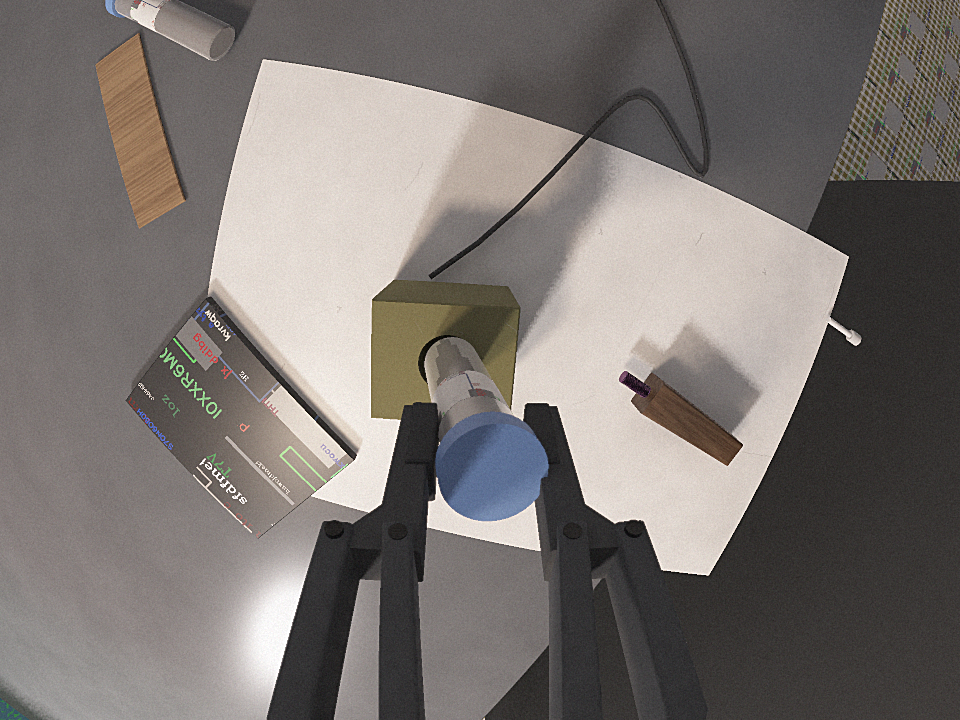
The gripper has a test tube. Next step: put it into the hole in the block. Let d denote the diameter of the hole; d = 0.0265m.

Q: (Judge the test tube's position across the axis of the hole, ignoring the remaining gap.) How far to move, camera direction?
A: 1 mm away from the camera.
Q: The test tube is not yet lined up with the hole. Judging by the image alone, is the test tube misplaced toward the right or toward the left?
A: Toward the right
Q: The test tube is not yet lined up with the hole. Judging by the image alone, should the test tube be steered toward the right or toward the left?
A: Toward the left
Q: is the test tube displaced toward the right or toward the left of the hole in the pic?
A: toward the right
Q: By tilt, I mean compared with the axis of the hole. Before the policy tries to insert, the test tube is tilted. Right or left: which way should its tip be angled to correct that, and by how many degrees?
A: Right, 8 degrees
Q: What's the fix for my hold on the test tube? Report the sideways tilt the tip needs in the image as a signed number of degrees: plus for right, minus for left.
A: 8°
